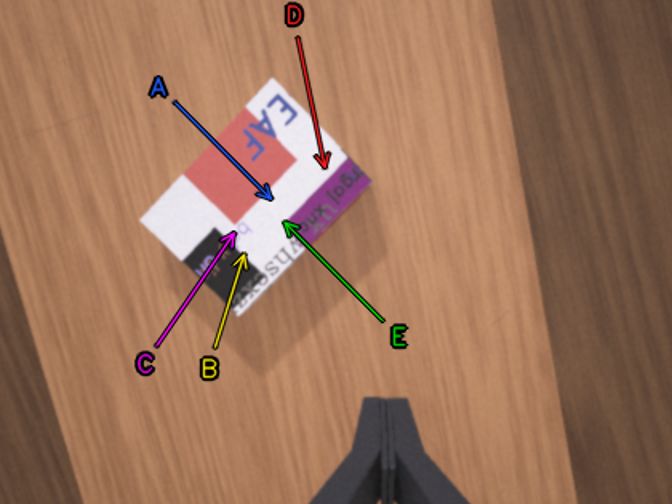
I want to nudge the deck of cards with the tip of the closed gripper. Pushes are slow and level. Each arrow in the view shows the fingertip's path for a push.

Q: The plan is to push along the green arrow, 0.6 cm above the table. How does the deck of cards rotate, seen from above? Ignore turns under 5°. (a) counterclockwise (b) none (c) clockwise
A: b
